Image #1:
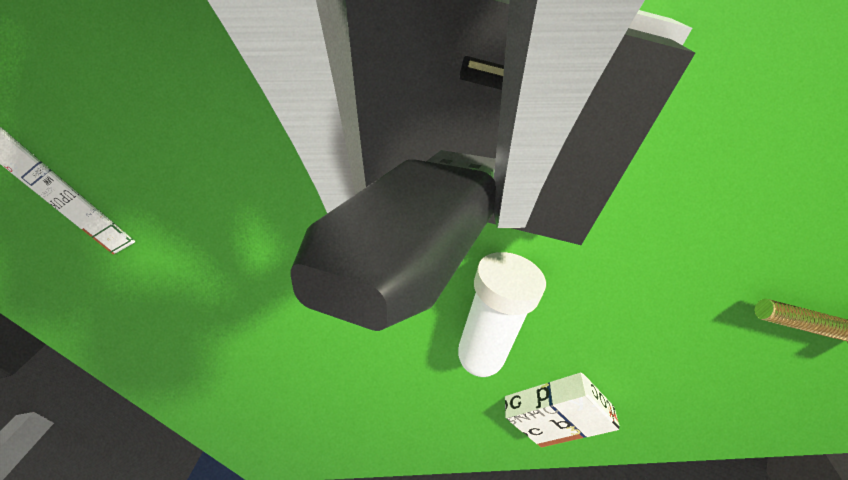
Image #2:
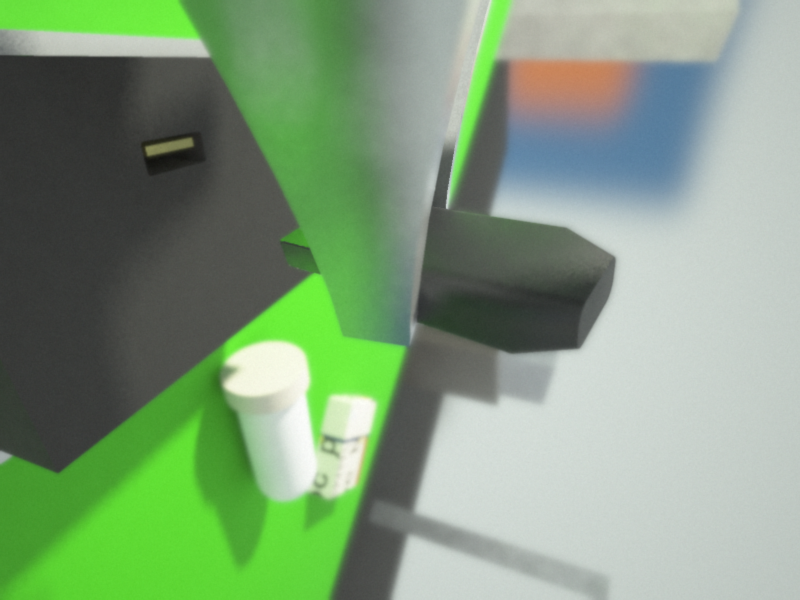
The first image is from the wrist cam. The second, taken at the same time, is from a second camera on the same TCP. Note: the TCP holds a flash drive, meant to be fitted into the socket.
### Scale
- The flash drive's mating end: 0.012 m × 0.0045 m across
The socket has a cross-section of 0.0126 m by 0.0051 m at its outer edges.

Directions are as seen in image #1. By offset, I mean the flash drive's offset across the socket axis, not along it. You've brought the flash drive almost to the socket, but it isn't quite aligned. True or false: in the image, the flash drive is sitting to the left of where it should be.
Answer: True

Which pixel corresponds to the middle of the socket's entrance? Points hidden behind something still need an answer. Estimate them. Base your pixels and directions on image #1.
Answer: [489, 74]

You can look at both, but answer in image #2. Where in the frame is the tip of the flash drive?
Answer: [311, 234]

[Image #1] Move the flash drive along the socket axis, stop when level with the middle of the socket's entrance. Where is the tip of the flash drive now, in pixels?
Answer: [473, 119]

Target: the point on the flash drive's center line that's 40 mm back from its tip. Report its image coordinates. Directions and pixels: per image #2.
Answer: [570, 295]

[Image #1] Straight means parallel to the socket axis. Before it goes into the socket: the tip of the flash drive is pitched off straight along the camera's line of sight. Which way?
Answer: Away from the lens

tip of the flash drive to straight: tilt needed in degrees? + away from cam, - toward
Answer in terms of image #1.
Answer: -8°

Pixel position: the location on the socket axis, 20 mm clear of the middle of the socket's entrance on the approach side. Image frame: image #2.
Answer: [283, 162]

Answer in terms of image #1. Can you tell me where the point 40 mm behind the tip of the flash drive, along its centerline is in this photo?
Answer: [352, 282]

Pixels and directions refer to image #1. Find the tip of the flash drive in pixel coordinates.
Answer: [469, 165]

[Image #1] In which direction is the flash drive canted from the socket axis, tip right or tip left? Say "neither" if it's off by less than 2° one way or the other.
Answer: right

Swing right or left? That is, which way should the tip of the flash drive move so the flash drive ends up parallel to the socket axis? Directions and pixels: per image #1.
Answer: left

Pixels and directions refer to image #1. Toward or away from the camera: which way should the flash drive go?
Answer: Toward the camera

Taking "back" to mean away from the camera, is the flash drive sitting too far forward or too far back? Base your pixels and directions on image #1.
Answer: too far back

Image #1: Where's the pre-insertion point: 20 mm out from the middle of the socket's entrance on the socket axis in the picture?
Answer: [488, 105]

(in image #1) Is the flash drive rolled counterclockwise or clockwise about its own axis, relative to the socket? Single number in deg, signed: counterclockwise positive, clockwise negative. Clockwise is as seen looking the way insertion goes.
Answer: +12

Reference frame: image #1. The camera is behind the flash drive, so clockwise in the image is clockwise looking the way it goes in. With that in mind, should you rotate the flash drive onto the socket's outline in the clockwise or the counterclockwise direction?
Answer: Rotate it in the clockwise direction.

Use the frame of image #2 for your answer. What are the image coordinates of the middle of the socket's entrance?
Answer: [176, 152]

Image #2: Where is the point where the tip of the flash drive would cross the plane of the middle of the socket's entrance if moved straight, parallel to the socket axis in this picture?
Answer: [187, 216]

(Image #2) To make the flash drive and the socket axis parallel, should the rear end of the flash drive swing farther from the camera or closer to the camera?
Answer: farther

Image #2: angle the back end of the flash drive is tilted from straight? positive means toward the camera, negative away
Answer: +18°
